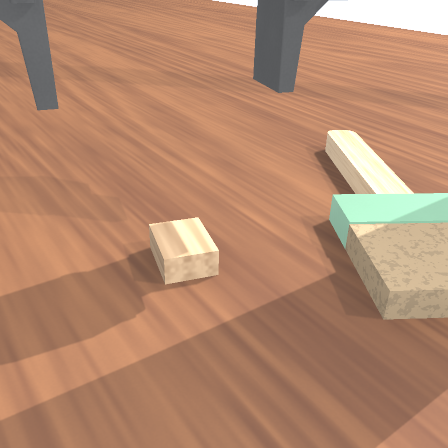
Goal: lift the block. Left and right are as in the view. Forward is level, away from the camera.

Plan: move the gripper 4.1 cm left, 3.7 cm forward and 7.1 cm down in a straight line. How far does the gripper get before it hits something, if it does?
About 8.1 cm
